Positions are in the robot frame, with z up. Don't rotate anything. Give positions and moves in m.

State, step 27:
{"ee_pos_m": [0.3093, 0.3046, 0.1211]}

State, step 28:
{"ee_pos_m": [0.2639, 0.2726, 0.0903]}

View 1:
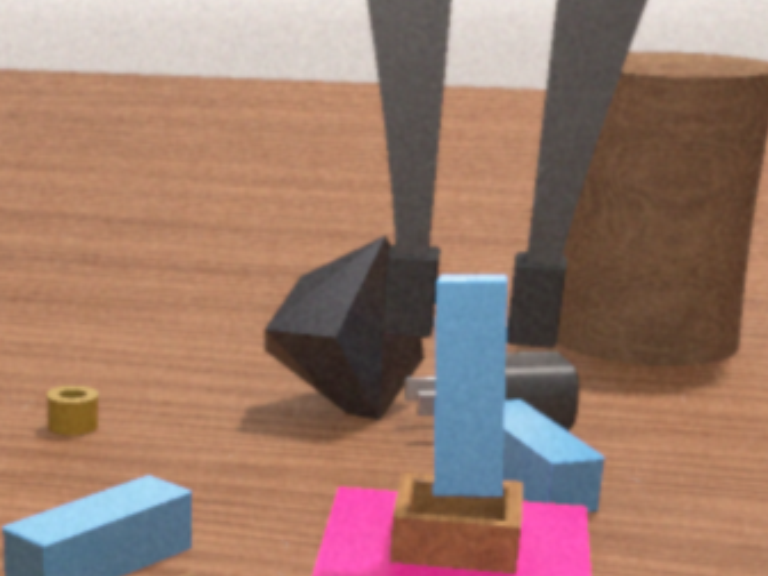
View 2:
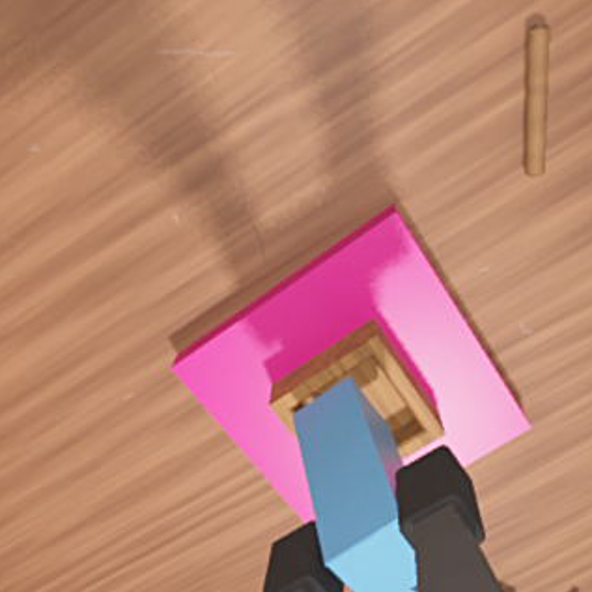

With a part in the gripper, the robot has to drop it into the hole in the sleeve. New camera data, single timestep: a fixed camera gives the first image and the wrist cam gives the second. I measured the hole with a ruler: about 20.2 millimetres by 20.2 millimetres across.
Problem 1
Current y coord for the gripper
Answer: 0.2726 m
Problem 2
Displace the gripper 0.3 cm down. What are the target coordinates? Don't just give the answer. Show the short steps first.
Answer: Now at [0.2639, 0.2726, 0.0903]
Move by [0.0000, 0.0000, -0.0030]
x: 0.2639 + 0.0000 = 0.2639
y: 0.2726 + 0.0000 = 0.2726
z: 0.0903 - 0.0030 = 0.0873
Answer: [0.2639, 0.2726, 0.0873]
